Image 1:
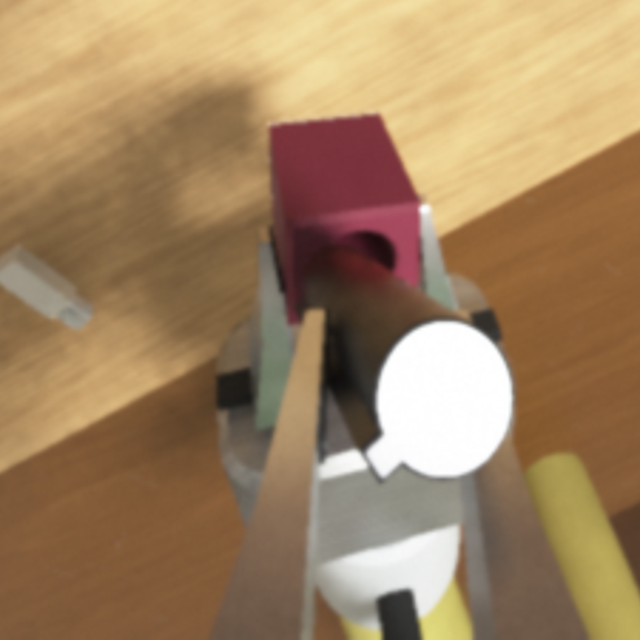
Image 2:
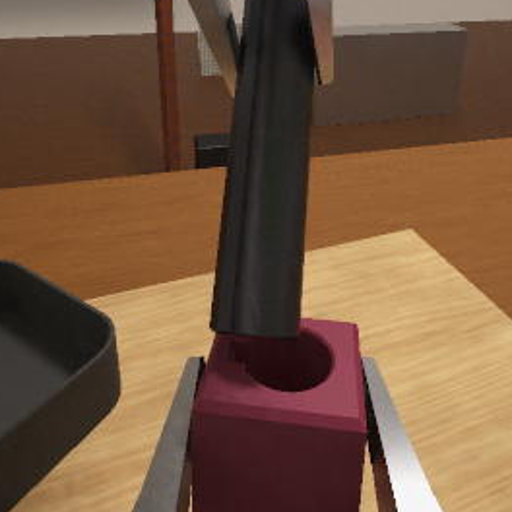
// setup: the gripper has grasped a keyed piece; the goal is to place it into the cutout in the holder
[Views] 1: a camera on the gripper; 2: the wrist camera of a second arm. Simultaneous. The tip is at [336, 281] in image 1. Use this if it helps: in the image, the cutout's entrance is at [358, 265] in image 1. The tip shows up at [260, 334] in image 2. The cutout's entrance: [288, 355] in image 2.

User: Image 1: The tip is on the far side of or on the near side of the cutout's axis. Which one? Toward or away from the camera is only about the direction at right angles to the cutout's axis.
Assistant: Near side

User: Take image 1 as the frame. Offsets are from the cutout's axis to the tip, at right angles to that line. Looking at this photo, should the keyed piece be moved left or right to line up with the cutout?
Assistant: It should be moved right.
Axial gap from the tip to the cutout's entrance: 0.46 cm
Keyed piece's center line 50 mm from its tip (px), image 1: [372, 320]

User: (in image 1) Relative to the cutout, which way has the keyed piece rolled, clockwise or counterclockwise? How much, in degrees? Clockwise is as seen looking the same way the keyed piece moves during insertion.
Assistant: Counterclockwise, 31°

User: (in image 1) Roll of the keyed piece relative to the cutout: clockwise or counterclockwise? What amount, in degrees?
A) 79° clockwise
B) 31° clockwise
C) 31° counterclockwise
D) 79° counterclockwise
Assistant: C
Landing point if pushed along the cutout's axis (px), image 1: [333, 269]
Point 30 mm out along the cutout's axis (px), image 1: [385, 358]
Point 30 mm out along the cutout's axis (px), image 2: [293, 236]

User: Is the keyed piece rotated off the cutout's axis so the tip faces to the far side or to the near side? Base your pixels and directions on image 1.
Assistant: Far side
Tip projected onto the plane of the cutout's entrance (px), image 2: [260, 351]
